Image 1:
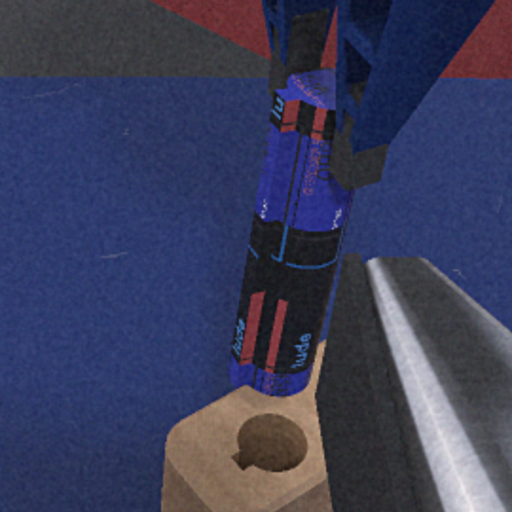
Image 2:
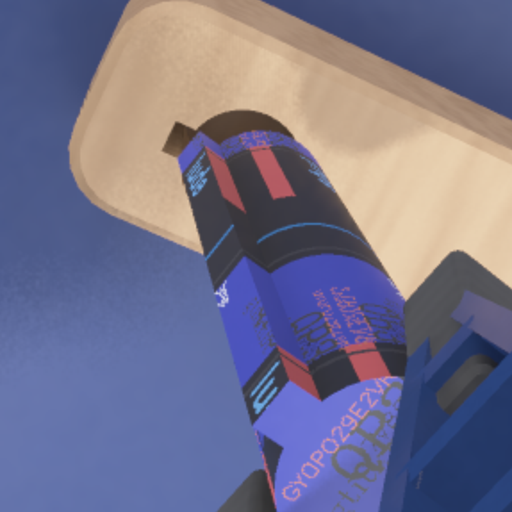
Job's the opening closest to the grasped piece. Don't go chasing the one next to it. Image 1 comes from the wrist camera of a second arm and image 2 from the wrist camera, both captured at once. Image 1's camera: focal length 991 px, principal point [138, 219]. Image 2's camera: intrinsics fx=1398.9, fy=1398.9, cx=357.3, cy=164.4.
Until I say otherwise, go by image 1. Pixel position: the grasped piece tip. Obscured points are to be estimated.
[274, 370]
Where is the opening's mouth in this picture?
[272, 442]
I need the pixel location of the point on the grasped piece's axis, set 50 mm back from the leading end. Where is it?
[309, 197]
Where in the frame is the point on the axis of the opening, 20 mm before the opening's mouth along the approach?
[282, 391]
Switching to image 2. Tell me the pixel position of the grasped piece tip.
[259, 196]
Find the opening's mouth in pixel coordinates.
[242, 169]
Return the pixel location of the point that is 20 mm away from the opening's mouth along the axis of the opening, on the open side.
[245, 211]
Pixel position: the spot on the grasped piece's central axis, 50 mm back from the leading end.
[327, 348]
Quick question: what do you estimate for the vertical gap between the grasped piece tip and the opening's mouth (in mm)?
24 mm
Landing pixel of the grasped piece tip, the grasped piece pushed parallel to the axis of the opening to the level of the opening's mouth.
[254, 146]
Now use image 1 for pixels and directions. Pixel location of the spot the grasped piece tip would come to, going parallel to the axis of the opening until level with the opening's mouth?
[263, 431]
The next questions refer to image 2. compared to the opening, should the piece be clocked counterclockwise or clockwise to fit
counterclockwise
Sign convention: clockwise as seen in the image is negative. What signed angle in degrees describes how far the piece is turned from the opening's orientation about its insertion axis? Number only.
-13
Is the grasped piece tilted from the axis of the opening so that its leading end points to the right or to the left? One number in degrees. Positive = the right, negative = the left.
-6
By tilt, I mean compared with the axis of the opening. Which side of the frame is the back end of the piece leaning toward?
Right
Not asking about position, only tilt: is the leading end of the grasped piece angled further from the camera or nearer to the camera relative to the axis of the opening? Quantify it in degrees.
0°
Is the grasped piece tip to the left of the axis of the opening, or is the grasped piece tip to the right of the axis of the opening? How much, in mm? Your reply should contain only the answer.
right, 2 mm
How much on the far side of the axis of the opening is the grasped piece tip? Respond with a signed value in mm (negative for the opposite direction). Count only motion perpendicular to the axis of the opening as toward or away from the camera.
-3
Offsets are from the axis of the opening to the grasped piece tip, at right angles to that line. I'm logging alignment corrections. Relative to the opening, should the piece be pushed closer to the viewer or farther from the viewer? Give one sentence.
It should be pushed farther from the viewer.
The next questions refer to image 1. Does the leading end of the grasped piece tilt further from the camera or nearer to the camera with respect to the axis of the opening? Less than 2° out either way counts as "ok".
nearer
